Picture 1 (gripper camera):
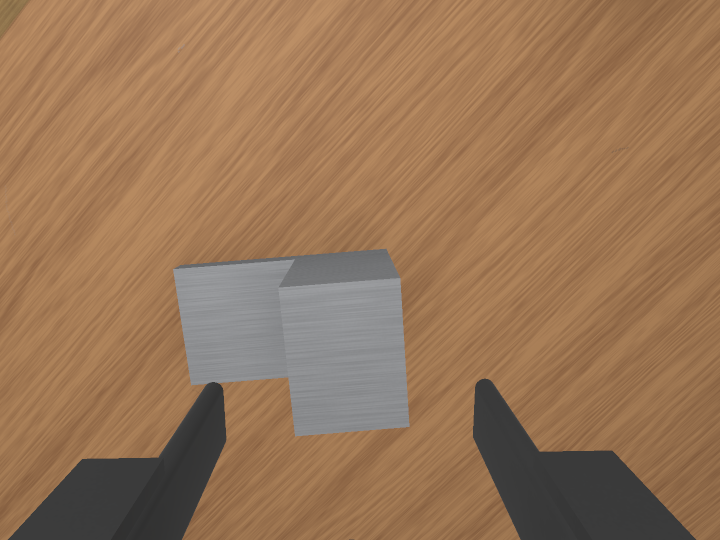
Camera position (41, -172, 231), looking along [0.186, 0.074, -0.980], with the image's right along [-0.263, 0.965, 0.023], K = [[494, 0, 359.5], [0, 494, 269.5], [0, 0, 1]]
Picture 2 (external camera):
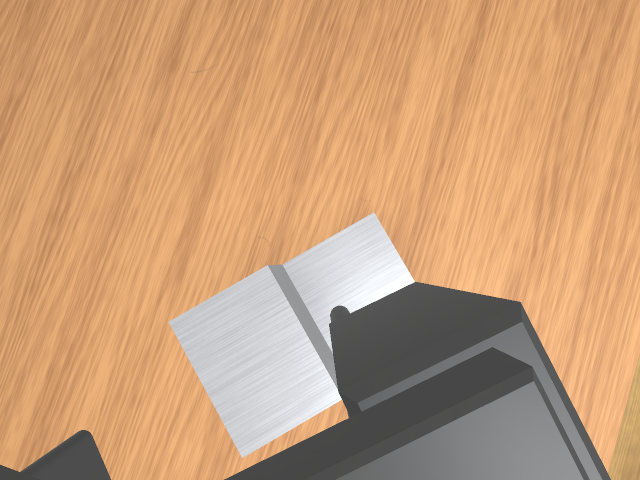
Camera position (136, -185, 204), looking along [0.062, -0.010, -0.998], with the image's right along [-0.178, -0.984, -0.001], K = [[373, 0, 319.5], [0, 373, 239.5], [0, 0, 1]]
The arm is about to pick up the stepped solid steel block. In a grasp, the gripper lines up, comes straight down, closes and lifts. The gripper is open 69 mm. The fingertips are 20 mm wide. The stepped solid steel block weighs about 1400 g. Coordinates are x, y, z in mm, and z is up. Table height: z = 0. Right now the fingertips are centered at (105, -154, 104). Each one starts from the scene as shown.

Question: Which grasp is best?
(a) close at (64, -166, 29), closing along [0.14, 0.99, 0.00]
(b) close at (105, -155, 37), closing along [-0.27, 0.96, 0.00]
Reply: (b)

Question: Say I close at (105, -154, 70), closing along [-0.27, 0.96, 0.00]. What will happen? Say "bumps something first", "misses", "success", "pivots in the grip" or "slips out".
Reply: misses

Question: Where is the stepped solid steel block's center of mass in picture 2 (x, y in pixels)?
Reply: (284, 330)

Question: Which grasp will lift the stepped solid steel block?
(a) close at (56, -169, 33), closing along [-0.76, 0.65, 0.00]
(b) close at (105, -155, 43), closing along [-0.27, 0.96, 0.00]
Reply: (b)

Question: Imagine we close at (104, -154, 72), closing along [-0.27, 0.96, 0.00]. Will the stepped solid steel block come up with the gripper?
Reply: No
